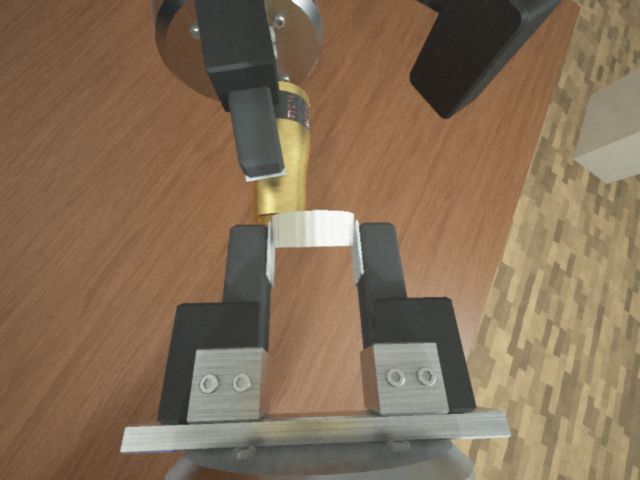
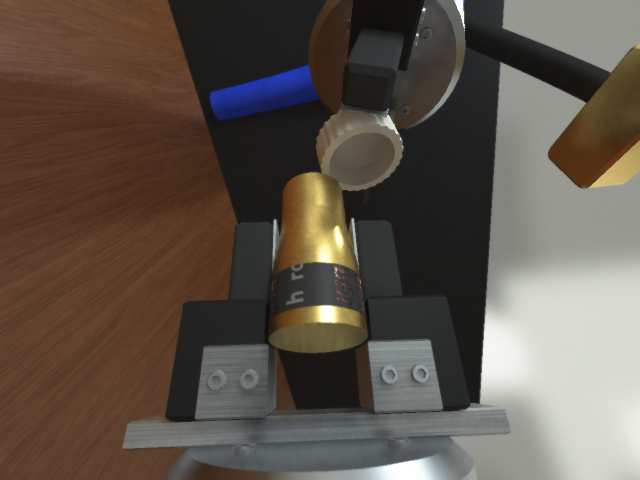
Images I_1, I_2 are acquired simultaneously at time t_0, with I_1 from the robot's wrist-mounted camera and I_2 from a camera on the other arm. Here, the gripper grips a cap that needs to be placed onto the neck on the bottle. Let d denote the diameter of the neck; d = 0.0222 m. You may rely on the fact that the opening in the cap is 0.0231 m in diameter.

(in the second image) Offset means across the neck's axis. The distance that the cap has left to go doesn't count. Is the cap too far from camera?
No
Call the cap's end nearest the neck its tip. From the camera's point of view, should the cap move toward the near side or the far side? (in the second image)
Toward the far side.
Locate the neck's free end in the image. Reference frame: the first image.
[279, 220]
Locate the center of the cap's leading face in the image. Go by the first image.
[312, 215]
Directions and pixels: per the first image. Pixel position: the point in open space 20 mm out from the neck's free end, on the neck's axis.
[279, 268]
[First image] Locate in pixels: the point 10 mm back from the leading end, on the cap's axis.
[313, 243]
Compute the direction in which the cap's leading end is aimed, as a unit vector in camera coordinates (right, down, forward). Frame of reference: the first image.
[-0.03, -1.00, 0.03]
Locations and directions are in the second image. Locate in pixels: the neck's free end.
[312, 194]
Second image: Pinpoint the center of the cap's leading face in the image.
[362, 161]
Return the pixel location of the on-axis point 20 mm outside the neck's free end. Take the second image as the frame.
[311, 159]
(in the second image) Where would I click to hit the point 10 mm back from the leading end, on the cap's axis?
[355, 143]
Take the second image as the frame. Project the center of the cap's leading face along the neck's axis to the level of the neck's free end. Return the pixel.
[363, 165]
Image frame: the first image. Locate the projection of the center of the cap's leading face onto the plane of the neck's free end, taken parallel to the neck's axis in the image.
[312, 209]
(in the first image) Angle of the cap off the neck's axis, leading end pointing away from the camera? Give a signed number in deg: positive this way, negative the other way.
-7.3
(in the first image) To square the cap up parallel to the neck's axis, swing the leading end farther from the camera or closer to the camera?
farther
